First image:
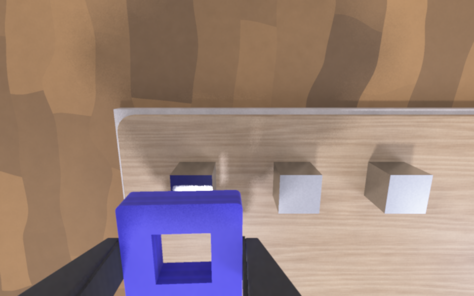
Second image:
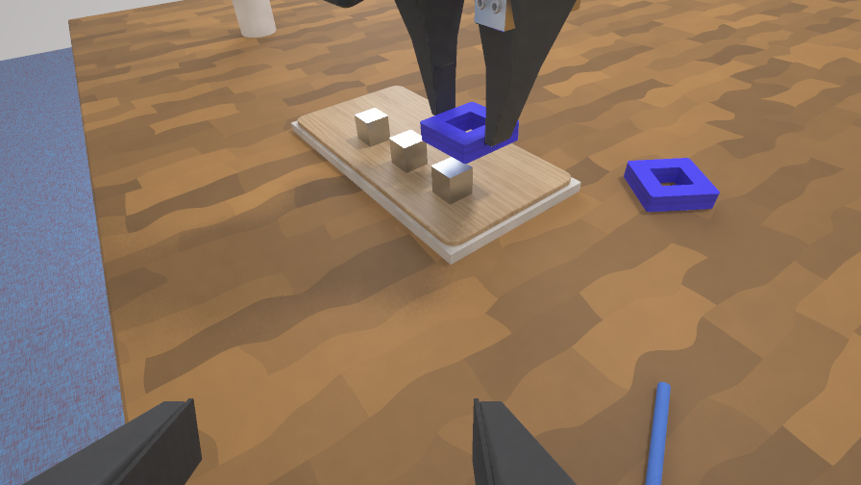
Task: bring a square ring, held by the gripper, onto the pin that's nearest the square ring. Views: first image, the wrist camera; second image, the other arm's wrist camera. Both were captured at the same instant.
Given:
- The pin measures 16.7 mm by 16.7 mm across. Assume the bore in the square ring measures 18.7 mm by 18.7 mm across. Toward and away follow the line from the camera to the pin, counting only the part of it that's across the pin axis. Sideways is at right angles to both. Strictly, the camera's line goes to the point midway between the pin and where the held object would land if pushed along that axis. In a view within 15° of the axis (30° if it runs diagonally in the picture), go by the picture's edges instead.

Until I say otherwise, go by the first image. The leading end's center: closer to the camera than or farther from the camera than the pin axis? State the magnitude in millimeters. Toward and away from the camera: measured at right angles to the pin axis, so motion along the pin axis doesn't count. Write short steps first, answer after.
The first image: leading end at [187, 239], pin at [191, 194]
The second image: leading end at [469, 139], pin at [451, 166]
Let g be the gap along the axis, d the offset away from the first image's camera, and s the offset to the right in the first image
s ≈ 4.2 mm
In the first image it looks 15.6 mm out along the axis: 0.44 g + 0.9 d - 0.04 s = 15.6
In the second image it looks 14.5 mm out along the axis: 0.85 g + 0.17 d + 0.5 s = 14.5
Solving: g = 12.3 mm, d = 11.5 mm
Answer: Farther, 11.5 mm

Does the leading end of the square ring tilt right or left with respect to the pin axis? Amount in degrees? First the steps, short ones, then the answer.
Leading end at [187, 239]
10 mm back along its center line: [182, 257]
If it were straight, that would be at [181, 257]
The difference has a component of 1.2 px right
At about 3.04 px/mm, that's 1.2 / 3.04 = 0.4 mm
Its back end leans asin(0.4 / 10) = 2° that way, so its leading end points left
Answer: Left, 2°

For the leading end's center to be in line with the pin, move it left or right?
Left
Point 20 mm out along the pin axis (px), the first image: [181, 220]
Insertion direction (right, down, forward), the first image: [0.00, -0.24, 0.97]
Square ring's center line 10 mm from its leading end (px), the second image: [468, 123]
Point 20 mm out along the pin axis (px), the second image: [451, 134]
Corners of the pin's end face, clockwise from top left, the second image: [431, 165], [454, 155], [473, 167], [449, 178]
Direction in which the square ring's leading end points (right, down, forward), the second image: [0.07, 0.77, 0.63]
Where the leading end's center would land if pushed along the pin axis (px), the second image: [468, 159]
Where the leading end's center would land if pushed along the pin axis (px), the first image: [192, 222]

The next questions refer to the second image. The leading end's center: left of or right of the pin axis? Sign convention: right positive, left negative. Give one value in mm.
9.4
